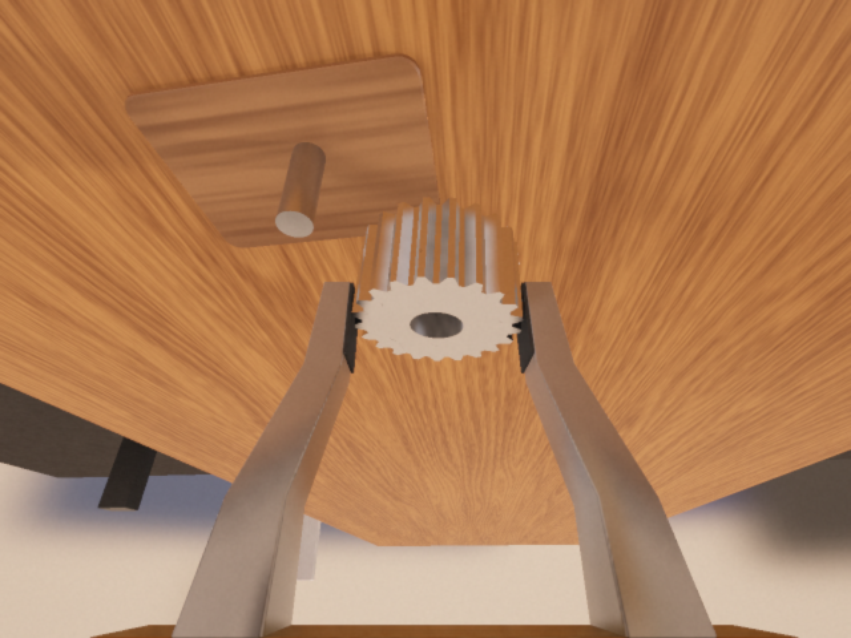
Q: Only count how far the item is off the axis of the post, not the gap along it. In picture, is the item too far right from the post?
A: Yes
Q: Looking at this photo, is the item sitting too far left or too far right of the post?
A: It's sitting too far right.
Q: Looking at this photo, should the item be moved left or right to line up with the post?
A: It should be moved left.
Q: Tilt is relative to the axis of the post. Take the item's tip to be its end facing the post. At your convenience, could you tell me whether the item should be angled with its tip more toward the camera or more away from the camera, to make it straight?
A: Away
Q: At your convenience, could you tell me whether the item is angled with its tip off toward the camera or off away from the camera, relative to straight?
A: Toward
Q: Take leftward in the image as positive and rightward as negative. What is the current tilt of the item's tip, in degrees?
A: -2°
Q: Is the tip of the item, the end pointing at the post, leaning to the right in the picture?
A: Yes
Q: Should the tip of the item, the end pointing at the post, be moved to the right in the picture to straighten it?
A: No
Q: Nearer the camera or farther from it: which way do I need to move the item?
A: Farther from it.
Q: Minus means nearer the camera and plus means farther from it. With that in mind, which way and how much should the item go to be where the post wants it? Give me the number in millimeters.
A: +17 mm
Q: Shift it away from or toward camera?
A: Away
